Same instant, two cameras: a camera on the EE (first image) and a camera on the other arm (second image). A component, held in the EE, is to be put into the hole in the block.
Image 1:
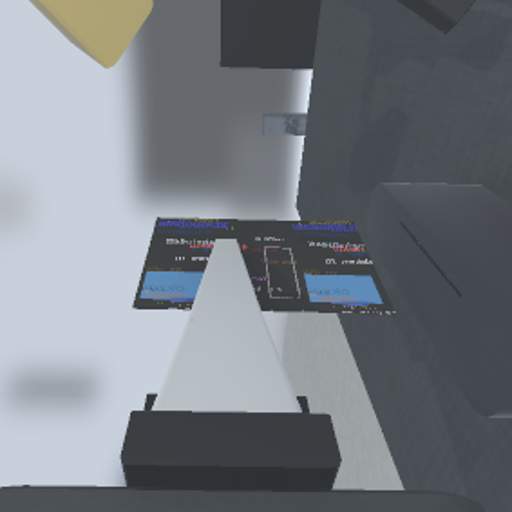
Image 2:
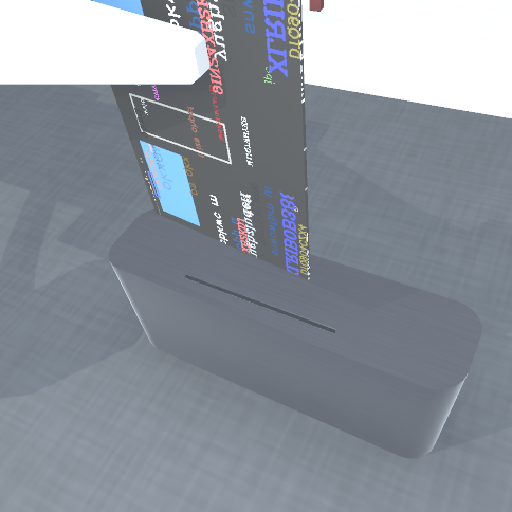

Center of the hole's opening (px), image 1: [425, 253]
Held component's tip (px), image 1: [371, 261]
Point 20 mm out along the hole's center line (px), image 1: [375, 252]
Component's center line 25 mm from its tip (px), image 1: [306, 260]
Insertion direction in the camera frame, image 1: [1.00, 0.02, 0.01]
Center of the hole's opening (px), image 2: [256, 301]
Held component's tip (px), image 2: [227, 243]
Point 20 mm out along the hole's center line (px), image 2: [248, 259]
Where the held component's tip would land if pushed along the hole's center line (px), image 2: [238, 295]
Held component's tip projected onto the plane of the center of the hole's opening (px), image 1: [433, 262]

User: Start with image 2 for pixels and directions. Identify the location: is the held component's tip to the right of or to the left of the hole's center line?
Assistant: Left

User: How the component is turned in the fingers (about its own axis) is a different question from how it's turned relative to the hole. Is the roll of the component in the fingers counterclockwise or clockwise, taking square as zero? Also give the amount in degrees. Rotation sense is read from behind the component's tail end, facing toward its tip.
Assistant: Clockwise, 6°

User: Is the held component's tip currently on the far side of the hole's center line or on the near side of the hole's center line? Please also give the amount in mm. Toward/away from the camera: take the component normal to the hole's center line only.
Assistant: Far side, 4.1 mm

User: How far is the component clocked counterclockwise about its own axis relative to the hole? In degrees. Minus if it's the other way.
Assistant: -6

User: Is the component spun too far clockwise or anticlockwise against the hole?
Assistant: clockwise
